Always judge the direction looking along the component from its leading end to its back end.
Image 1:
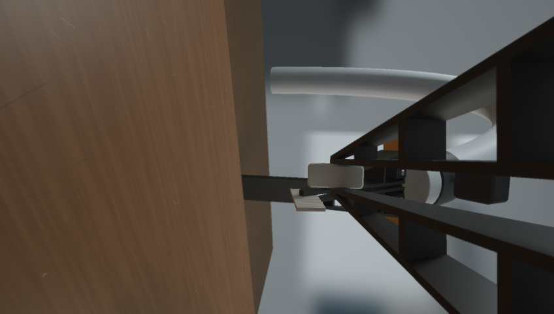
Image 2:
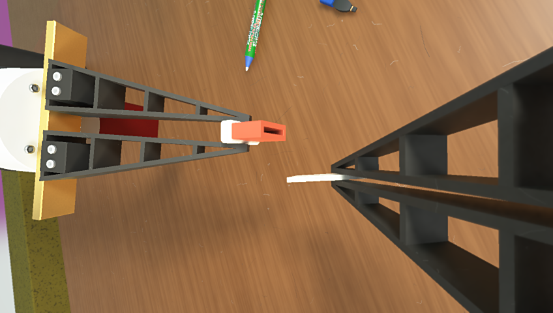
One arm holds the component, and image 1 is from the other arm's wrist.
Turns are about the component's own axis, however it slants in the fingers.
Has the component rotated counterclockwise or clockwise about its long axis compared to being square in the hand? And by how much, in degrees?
0 degrees
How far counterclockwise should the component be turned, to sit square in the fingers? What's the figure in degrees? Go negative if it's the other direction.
0
